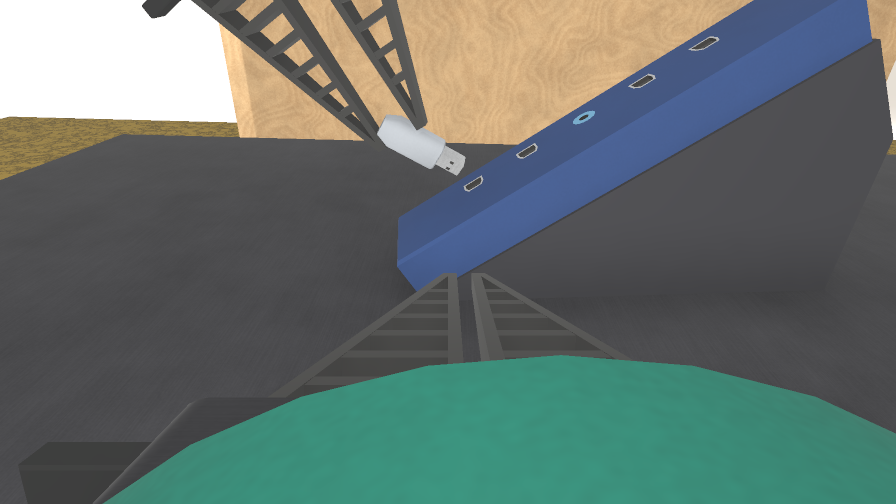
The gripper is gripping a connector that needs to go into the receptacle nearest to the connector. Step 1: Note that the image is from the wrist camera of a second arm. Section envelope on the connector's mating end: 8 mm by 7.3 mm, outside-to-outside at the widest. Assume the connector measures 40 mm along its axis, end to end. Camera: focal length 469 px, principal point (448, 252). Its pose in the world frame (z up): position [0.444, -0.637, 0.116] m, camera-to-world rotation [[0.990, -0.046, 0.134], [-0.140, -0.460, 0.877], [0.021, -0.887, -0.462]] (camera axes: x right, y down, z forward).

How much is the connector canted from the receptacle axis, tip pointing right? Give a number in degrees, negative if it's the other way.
28

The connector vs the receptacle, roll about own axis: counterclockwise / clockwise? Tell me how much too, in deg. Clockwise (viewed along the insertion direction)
16° clockwise

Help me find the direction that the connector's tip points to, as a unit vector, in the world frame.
[0.87, -0.06, -0.48]

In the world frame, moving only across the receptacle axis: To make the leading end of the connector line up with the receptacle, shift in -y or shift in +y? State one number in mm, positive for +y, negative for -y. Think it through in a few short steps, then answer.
Move right ≈ 0.9 mm, along [0.84, 0.02, 0.54]
Move away from the camera ≈ -0.3 mm, along [0.00, 1.00, -0.04]
y: 0.9 × 0.02 + -0.3 × 1.0 = -0.3 mm
Answer: -0.3

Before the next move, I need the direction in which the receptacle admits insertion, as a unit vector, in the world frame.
[0.54, -0.03, -0.84]

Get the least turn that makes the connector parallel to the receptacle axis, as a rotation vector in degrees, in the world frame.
[2, 28, 0]
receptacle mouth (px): (473, 184)
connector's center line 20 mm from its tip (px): (422, 146)
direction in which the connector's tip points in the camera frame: [0.86, 0.41, 0.29]
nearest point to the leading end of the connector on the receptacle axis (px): (462, 166)
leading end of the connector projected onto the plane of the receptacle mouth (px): (472, 185)
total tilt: 29°
